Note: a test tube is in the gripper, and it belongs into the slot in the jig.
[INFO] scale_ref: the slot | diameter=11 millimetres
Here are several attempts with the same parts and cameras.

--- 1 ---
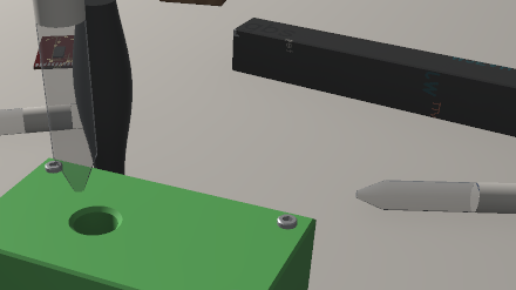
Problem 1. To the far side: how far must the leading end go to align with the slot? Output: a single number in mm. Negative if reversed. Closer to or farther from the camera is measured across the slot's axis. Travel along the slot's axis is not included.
-4.4
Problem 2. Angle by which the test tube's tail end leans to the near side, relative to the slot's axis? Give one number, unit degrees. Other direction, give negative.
0

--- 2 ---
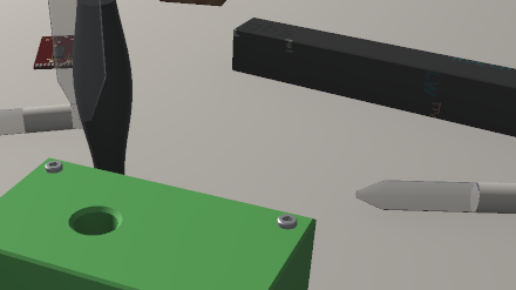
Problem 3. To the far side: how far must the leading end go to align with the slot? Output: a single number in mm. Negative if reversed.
0.0
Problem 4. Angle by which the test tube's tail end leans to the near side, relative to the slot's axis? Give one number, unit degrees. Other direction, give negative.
0

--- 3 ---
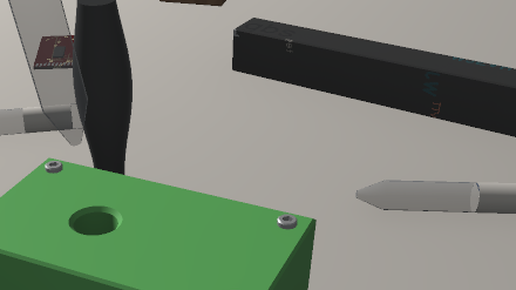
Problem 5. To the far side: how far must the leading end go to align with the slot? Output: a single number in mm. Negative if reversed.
-2.2
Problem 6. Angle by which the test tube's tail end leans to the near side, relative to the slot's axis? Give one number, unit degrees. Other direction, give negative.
-3

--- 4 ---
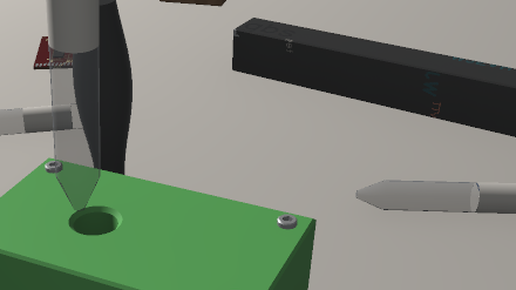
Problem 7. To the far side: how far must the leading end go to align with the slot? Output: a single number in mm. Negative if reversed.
-1.7
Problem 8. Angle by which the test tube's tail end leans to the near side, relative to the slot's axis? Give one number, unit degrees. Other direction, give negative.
2

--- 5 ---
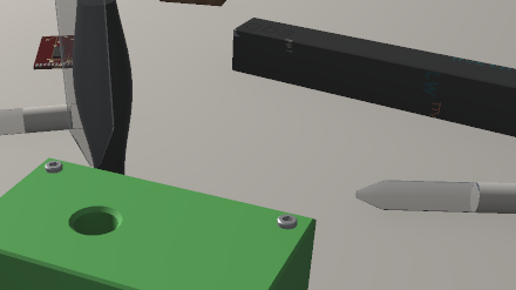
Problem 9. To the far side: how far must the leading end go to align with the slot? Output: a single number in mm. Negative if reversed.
-7.2
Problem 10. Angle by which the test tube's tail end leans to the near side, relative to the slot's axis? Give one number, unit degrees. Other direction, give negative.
0

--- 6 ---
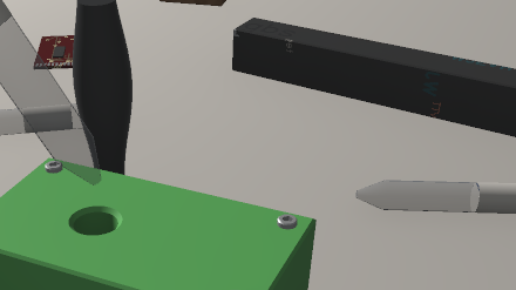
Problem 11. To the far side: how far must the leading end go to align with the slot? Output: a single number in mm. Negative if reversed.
-1.4
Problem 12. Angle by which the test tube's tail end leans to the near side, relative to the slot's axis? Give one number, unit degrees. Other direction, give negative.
-8

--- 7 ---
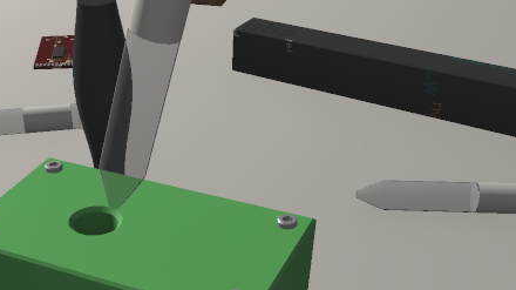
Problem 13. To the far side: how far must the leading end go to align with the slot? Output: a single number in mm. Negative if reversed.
8.7
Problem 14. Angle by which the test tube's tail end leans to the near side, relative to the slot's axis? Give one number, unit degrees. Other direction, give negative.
3

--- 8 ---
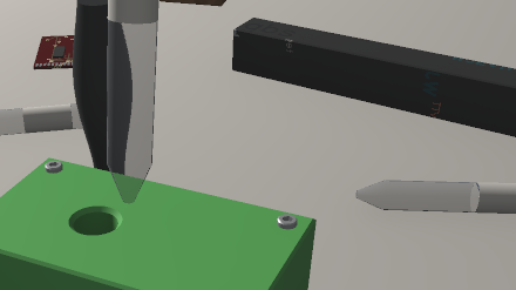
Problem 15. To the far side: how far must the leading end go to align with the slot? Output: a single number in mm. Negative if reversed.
2.5
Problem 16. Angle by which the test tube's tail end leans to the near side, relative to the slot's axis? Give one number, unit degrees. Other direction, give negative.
-9
